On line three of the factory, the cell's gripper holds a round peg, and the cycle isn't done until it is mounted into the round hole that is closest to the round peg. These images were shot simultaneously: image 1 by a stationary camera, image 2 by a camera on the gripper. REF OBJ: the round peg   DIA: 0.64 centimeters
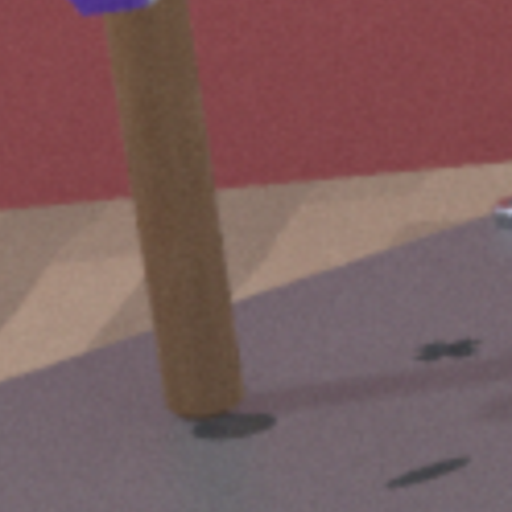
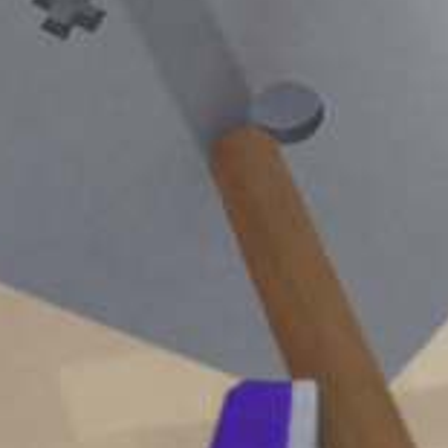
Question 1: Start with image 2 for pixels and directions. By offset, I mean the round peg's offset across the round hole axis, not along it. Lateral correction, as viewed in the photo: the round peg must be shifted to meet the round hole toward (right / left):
Right

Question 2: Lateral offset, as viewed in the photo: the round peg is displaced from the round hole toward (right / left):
Left

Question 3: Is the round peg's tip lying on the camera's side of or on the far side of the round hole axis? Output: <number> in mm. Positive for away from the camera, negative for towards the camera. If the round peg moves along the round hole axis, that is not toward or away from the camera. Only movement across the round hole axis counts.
+3.3

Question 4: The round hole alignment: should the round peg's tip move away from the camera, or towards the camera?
towards

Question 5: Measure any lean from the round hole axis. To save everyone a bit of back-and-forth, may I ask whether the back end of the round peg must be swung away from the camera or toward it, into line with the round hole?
Away

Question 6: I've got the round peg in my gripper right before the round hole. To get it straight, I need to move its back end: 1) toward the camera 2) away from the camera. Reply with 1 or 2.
2
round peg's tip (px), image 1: (206, 405)
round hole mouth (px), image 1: (234, 426)
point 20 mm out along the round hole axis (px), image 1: (200, 180)
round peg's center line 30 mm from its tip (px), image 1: (152, 56)
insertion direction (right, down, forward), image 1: [0.18, 0.91, 0.37]
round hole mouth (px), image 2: (286, 113)
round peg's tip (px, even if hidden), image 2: (242, 154)
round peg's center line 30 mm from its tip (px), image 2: (335, 377)
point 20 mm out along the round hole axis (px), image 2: (309, 265)
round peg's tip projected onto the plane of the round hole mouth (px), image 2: (242, 150)
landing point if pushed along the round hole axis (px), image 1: (207, 412)

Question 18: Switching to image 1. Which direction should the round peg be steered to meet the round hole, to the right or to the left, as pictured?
It should be steered to the right.
